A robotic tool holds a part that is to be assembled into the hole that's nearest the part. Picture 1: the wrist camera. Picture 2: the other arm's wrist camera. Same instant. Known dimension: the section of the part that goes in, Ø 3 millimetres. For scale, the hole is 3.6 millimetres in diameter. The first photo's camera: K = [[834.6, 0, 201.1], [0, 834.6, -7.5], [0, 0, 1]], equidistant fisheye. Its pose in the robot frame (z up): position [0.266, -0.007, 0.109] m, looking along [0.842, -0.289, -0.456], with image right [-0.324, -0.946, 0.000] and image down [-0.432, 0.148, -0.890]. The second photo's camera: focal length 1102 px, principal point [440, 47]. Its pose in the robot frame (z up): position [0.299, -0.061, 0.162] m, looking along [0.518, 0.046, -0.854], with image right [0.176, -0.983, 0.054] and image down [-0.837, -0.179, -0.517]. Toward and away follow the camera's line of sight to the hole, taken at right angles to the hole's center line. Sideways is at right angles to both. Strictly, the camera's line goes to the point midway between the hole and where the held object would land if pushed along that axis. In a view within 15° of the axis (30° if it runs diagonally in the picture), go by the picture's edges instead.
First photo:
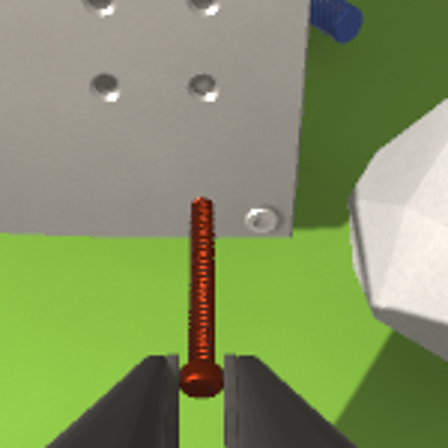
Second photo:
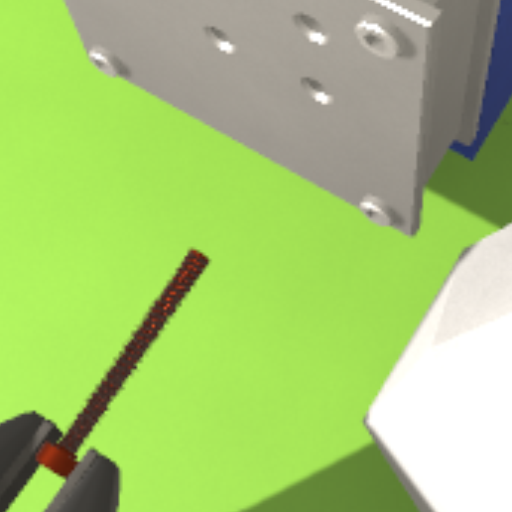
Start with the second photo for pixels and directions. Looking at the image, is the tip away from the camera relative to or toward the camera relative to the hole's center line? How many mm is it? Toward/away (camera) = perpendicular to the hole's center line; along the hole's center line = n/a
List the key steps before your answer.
The second photo: tip at [200, 254], hole at [316, 90]
The first photo: tip at [202, 205], hole at [203, 87]
Let g be the gap along the axis, d the offset away from the second photo's camera, and s the offset to the right in the second photo
s ≈ 0.2 mm
In the second photo it looks 23.1 mm out along the axis: 0.92 g + 0.39 d = 23.1
In the first photo it looks 14.7 mm out along the axis: 0.55 g + 0.79 d + 0.26 s = 14.7
Solving: g = 24.5 mm, d = 1.5 mm
Answer: Away, 1.5 mm
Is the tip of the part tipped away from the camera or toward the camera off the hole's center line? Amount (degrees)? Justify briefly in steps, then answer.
If it were straight, the part would be seen about 77° from end-on
It's seen about 81° from end-on
Its back end leans 81 - 77 = 4° away from the camera, so its tip points toward the camera
Answer: Toward, 4 deg
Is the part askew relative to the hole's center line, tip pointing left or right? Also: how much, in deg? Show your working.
Tip at [200, 254]
20 mm back along its center line: [93, 410]
If it were straight, that would be at [90, 408]
The difference has a component of 3.5 px right
At about 9.32 px/mm, that's 3.5 / 9.32 = 0.4 mm
Its back end leans asin(0.4 / 20) = 1° that way, so its tip points left
Answer: Left, 1 deg
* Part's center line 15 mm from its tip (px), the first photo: [201, 299]
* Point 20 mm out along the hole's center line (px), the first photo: [204, 174]
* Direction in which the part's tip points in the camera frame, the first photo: [0.00, -0.51, 0.86]
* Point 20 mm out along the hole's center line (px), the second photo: [224, 219]
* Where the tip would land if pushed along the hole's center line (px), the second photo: [315, 94]
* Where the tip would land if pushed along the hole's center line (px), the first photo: [202, 95]
